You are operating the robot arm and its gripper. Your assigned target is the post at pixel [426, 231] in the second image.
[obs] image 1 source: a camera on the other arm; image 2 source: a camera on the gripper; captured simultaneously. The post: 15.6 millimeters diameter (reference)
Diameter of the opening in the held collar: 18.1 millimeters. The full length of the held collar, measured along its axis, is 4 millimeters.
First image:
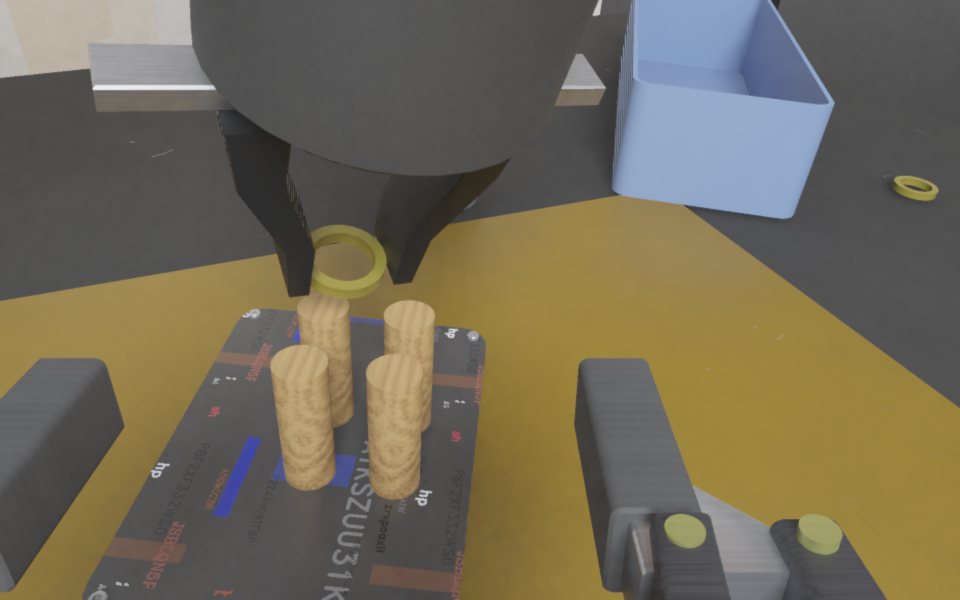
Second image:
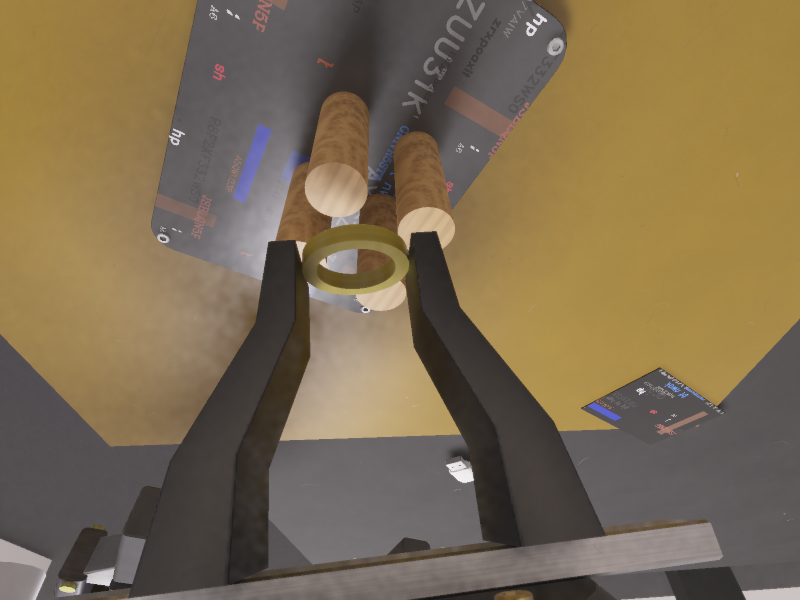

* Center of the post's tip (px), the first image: (409,315)
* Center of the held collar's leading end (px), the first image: (342,266)
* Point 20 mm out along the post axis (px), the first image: (410,260)
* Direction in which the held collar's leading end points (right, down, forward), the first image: [-0.27, 0.60, 0.76]
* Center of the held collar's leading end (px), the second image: (355,254)
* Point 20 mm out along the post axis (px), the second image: (432,281)
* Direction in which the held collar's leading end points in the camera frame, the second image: [-0.11, -0.89, 0.44]
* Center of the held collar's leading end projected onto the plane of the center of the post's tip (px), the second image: (357,211)
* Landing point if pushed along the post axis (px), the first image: (344,314)
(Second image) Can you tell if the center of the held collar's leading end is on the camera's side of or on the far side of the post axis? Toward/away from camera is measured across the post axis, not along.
Camera's side
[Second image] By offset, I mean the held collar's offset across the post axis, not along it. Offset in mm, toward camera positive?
7.4 mm
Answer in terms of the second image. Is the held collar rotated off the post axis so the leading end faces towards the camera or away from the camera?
Towards
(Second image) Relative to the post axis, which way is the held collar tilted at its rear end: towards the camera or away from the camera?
Away
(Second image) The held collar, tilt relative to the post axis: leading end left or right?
Left
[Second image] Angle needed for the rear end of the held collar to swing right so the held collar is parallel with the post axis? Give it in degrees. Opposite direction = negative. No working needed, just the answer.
-4
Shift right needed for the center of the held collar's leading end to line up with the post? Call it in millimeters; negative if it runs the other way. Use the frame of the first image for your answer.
19.5
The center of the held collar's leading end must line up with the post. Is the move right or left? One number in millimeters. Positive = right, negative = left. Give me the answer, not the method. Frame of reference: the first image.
19.5
